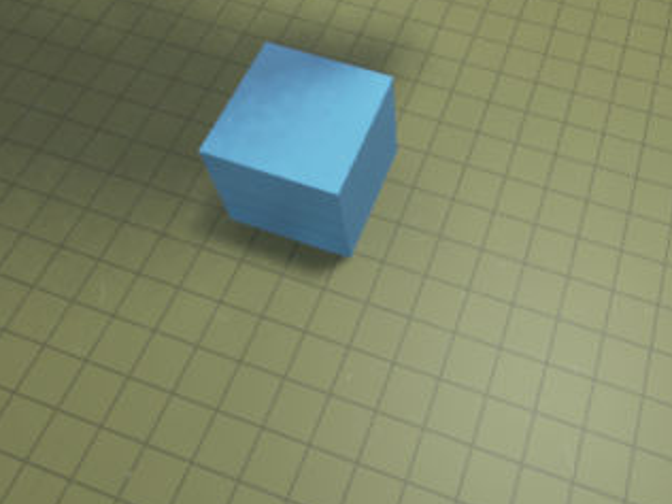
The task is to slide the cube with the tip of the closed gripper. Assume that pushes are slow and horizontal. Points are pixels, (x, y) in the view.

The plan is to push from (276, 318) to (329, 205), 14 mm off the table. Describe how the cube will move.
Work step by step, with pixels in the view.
In the view, it goes mostly up.
The center of mass is at (308, 150). Projected to the push's height, it's at (312, 165).
The push's line passes right of the center of mass.
Pushing up, right of the center of mass, turns it counterclockwise.
Answer: It slides, and turns counterclockwise by about 20° (seen from above).
